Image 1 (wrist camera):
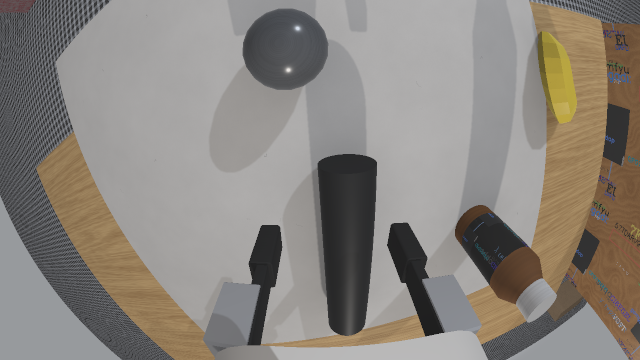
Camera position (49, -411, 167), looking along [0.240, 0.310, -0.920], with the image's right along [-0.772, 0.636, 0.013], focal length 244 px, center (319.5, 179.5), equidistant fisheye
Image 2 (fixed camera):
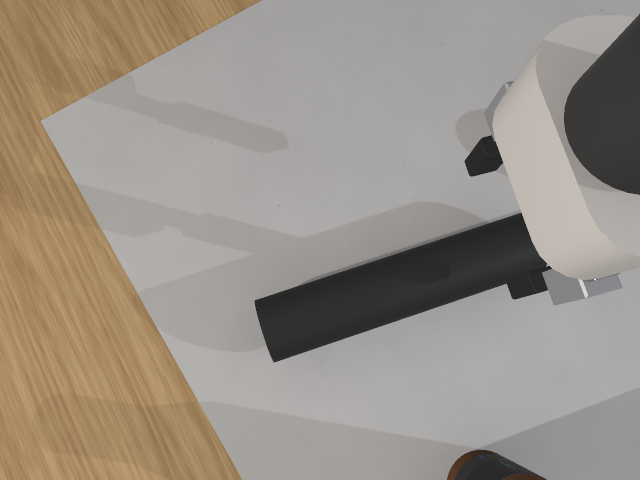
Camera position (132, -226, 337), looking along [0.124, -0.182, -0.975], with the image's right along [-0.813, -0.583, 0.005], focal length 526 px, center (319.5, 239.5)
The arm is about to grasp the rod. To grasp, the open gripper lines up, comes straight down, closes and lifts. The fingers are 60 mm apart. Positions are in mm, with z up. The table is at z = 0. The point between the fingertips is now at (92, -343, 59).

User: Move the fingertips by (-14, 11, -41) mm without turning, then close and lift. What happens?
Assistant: It's held firmly, and lifts cleanly.
